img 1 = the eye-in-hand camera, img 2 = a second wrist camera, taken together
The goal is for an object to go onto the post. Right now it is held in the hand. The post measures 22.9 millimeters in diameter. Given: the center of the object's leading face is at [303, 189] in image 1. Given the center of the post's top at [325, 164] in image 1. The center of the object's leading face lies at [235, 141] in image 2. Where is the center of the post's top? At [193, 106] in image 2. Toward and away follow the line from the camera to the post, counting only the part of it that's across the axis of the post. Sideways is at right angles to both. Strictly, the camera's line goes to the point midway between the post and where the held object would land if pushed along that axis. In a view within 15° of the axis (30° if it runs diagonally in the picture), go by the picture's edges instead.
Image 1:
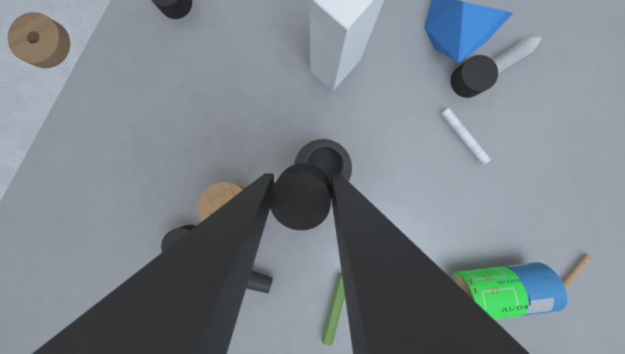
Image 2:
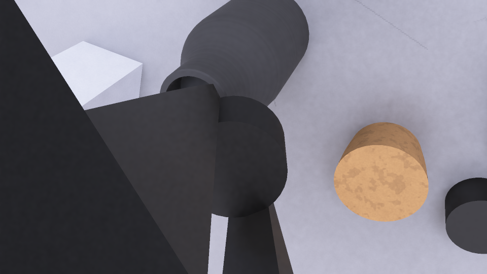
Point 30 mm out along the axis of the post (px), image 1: [328, 160]
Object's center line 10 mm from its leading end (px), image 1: [301, 196]
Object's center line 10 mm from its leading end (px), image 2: [233, 158]
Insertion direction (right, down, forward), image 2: [0.32, -0.47, 0.82]
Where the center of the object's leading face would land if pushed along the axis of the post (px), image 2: [246, 126]
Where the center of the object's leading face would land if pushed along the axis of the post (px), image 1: [304, 189]
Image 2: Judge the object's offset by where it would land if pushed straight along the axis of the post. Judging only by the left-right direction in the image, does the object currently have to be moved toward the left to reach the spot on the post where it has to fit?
Yes
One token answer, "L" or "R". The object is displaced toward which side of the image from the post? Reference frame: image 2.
R
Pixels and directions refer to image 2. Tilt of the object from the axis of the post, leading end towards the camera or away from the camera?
Away
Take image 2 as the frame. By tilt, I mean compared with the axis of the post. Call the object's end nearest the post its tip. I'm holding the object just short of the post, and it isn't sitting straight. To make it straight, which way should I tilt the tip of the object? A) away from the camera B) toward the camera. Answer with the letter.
B
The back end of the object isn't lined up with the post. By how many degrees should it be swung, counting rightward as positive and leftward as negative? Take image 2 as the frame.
-11°
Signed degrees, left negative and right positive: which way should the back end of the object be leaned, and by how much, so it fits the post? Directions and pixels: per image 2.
-11°
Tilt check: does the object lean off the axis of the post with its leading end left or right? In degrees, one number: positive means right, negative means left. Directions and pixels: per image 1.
+4
